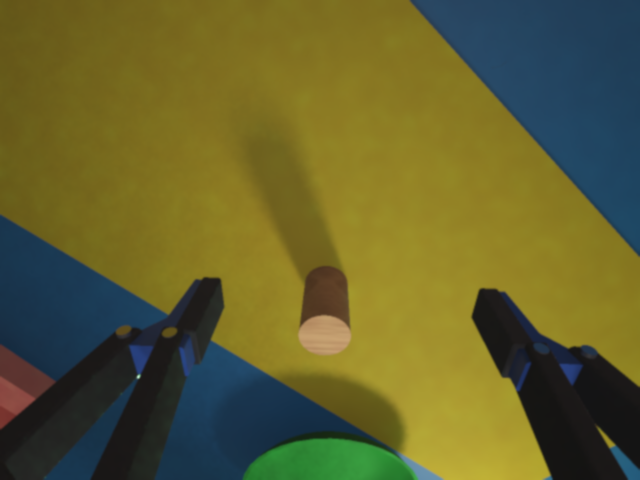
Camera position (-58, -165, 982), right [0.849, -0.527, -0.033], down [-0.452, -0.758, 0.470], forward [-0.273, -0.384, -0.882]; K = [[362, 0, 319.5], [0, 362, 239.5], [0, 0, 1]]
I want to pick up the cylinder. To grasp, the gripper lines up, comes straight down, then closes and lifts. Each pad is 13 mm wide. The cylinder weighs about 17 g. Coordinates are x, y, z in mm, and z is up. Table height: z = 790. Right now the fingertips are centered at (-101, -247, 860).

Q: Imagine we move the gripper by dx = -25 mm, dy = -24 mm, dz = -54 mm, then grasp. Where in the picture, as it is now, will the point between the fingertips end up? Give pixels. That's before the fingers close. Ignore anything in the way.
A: (328, 287)

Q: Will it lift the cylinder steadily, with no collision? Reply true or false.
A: true

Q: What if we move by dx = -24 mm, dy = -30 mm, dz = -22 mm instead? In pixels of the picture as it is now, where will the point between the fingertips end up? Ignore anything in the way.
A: (334, 330)

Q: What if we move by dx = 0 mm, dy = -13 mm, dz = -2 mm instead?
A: (362, 315)

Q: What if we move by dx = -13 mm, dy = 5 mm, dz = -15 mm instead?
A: (317, 282)

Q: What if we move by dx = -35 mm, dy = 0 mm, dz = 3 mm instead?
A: (277, 335)
